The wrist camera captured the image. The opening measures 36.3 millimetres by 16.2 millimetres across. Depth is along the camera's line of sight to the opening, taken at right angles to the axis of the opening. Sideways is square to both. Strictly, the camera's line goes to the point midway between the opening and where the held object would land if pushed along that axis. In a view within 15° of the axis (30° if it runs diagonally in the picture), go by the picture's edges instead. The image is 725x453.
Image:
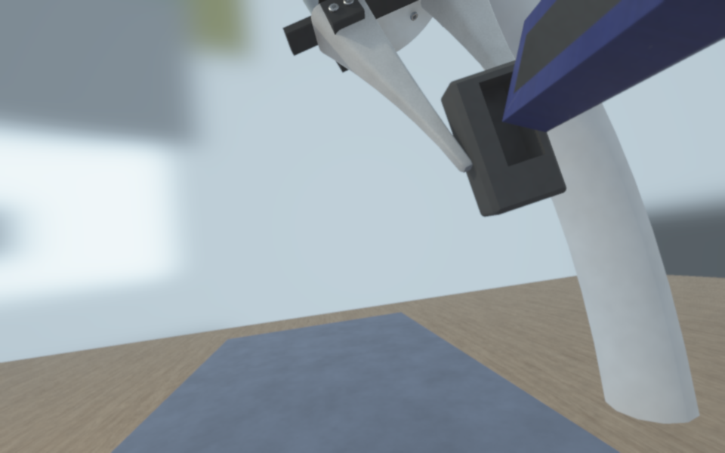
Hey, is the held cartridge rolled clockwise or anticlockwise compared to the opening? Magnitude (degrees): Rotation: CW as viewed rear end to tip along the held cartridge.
31.8° clockwise
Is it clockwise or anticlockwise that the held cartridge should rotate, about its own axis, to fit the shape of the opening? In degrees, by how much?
31.8° anticlockwise
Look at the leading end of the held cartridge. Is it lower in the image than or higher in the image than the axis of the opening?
higher
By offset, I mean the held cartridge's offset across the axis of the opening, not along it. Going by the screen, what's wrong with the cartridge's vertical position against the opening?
It's high
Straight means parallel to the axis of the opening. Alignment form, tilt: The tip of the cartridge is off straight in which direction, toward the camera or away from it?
The tip is off straight by 1.5° toward the camera.
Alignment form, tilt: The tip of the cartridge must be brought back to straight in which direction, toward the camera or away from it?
The tip must be brought back 1.5° away from the camera.
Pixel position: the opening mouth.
(512, 118)
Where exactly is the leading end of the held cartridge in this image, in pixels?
(533, 77)
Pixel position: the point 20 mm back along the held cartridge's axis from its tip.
(574, 42)
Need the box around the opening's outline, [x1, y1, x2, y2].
[478, 70, 545, 166]
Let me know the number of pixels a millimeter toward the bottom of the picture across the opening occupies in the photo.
2.5
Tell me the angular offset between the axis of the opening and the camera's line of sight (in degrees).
31.0
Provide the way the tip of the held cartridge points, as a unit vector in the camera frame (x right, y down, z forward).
[-0.04, 0.03, 1.00]
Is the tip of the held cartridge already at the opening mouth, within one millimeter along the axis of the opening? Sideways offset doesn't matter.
no
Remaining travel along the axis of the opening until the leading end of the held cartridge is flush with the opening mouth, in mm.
22.0 mm
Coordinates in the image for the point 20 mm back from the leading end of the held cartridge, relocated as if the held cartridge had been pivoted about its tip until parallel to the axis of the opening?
(572, 42)
